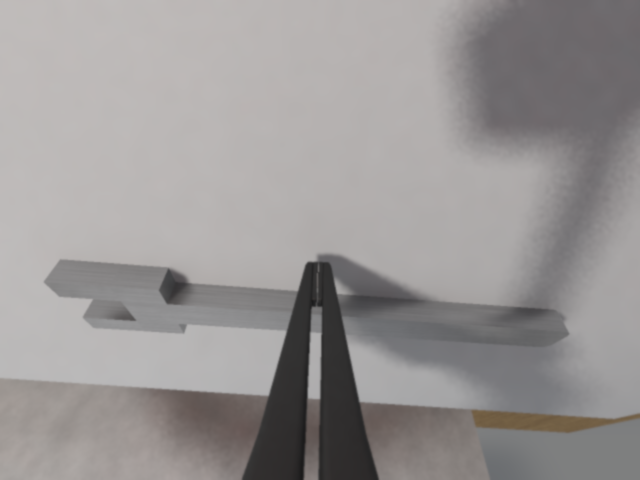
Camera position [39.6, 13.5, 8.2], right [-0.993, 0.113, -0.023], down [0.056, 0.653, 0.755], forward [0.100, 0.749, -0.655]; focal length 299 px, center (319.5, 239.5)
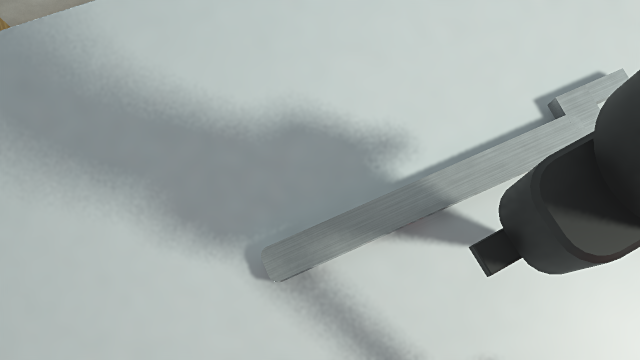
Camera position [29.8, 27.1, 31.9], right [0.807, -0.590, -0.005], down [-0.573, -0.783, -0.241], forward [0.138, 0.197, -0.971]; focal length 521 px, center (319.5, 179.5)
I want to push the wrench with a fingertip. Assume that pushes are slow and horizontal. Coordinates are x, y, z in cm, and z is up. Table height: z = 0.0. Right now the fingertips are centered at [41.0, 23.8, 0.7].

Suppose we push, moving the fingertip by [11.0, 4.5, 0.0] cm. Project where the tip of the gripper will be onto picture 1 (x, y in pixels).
[136, 321]

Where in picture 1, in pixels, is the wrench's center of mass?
[305, 312]

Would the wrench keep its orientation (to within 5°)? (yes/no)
no

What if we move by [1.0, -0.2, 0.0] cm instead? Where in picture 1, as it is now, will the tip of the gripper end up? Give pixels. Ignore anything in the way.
[293, 264]
